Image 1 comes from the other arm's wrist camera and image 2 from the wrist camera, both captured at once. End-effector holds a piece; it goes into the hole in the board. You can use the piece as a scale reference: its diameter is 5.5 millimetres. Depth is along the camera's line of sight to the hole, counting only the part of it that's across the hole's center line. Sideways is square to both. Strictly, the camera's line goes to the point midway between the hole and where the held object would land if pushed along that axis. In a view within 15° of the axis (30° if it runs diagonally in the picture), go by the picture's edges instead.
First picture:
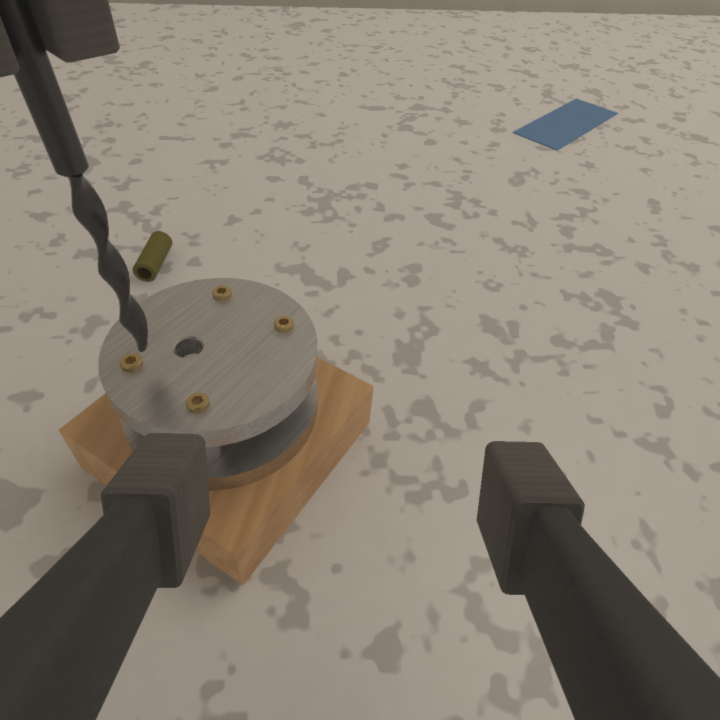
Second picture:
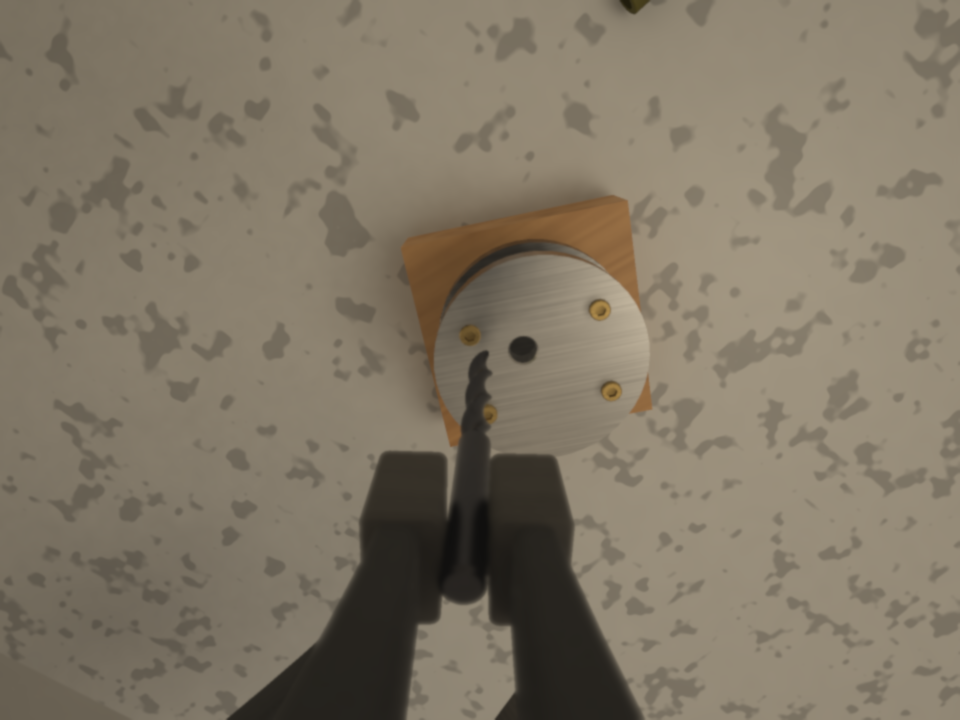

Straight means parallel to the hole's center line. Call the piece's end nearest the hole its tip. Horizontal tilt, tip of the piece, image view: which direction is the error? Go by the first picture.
Right
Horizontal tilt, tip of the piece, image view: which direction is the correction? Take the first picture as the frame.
Left
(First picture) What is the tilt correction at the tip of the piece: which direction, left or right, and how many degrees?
Left, 2°
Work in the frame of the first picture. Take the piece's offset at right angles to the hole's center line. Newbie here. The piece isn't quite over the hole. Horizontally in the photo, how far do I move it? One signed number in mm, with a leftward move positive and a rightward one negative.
-9.9 mm
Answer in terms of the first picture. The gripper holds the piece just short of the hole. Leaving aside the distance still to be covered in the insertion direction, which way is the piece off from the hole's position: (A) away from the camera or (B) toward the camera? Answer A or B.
B
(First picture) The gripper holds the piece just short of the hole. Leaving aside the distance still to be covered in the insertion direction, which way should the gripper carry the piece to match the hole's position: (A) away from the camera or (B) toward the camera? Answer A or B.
A
